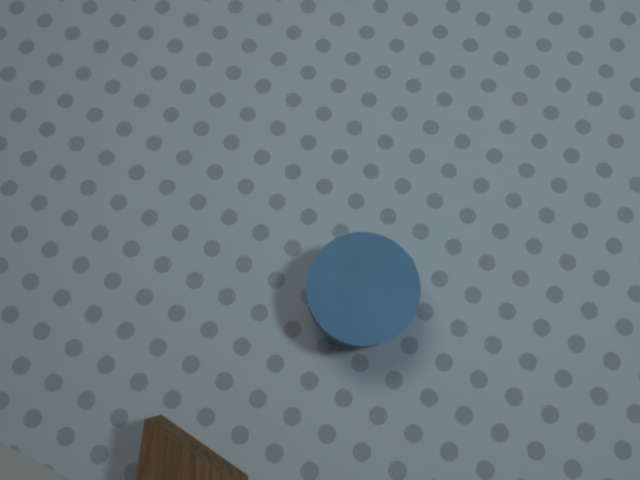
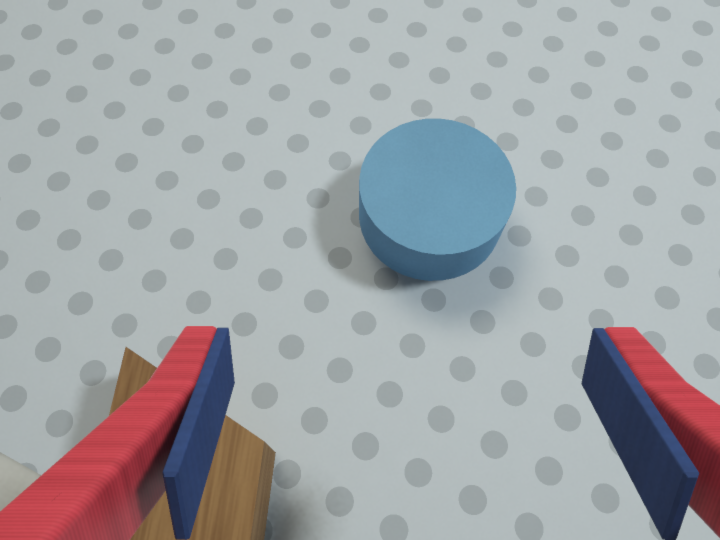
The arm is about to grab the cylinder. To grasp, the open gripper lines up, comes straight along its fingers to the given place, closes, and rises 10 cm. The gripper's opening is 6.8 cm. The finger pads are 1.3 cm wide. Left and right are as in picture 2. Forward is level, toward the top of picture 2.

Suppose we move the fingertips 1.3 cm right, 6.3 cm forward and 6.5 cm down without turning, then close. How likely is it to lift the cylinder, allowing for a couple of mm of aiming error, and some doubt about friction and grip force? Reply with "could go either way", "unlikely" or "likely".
could go either way
